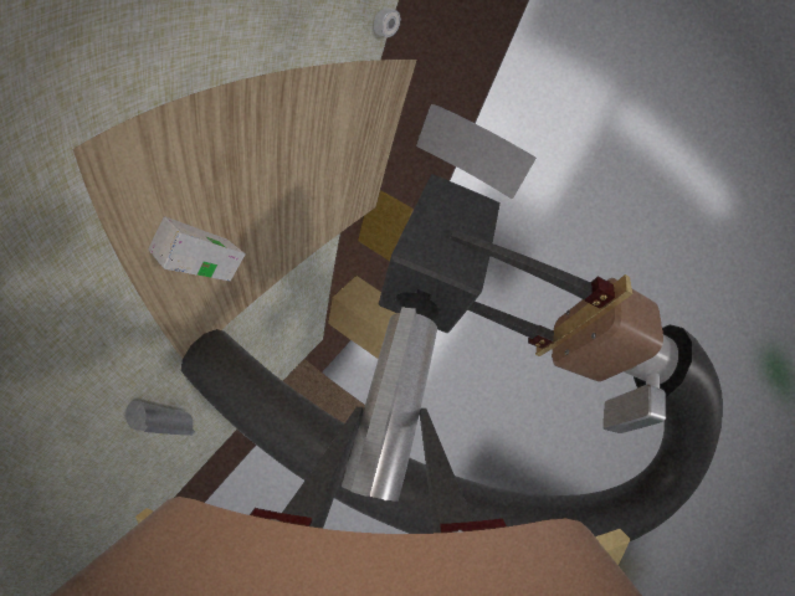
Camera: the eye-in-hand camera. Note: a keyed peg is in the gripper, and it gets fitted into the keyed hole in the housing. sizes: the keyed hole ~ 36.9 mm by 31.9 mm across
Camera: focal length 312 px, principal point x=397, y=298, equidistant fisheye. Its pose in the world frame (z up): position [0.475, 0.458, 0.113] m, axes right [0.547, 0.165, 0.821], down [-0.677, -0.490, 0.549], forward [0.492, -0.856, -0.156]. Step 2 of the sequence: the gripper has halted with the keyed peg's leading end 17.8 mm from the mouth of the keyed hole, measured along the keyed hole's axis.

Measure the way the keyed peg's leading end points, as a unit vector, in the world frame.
[0.94, -0.01, -0.34]

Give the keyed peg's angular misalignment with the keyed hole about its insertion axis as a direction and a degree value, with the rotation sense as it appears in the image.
anticlockwise 21.3 deg

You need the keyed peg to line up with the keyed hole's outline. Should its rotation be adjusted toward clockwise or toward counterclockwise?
It should be adjusted toward clockwise.

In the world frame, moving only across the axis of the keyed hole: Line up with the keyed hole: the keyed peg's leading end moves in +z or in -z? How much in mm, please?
-z, 2 mm

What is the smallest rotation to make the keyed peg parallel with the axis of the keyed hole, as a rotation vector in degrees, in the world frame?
[0, -6, 0]

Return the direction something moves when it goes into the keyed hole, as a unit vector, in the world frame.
[0.97, 0.00, -0.24]

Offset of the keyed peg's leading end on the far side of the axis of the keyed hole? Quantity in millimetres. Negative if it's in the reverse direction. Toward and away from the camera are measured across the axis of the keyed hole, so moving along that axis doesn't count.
-8

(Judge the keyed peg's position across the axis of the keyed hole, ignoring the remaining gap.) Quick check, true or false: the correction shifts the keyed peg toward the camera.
False

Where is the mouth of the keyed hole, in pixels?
x=416, y=307

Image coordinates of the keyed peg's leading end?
x=413, y=325

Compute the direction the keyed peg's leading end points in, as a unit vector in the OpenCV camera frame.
[0.23, -0.82, 0.52]

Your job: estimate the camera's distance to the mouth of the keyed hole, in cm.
21.6 cm

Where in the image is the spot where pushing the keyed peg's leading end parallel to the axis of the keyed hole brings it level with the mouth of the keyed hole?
x=421, y=303

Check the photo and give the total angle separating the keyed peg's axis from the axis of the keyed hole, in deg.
6.0°
